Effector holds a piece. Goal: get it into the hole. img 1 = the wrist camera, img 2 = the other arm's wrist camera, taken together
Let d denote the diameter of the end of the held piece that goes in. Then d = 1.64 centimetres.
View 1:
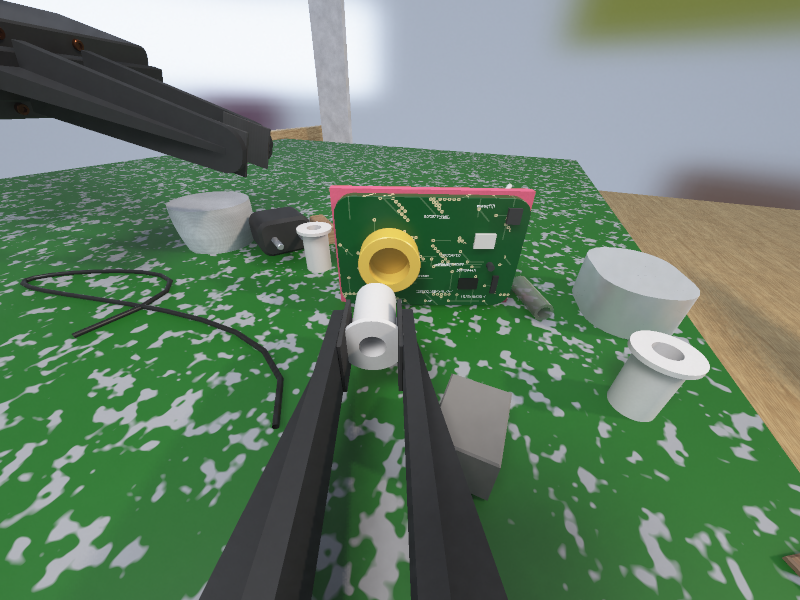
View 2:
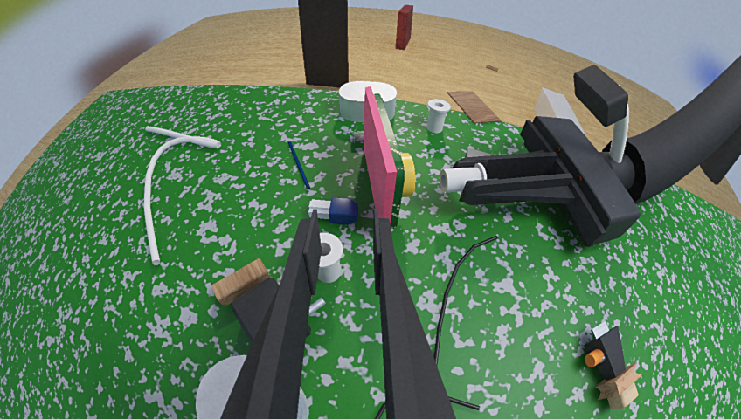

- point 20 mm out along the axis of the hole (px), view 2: (437, 173)
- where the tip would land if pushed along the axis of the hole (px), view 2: (410, 183)
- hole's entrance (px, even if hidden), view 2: (409, 174)
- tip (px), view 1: (376, 299)
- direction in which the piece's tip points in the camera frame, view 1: [-0.03, -0.56, 0.83]
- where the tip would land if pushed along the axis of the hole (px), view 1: (378, 272)
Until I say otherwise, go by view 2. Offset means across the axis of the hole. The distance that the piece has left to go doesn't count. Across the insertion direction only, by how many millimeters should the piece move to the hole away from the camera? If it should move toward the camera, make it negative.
+1.6 mm
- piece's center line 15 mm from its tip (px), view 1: (374, 322)
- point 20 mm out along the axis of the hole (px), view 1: (389, 289)
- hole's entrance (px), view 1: (389, 266)
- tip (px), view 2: (443, 181)
